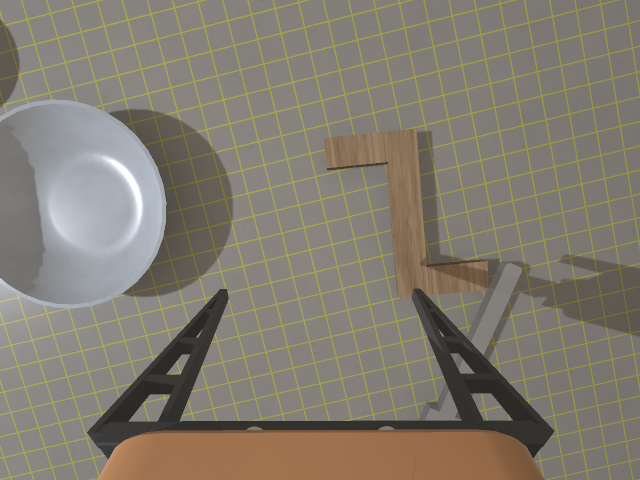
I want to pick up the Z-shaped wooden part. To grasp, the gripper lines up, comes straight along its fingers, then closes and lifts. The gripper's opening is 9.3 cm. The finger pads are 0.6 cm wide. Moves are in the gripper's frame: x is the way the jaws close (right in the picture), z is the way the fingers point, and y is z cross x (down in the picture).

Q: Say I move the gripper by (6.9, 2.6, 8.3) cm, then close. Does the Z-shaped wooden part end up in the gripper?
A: Yes
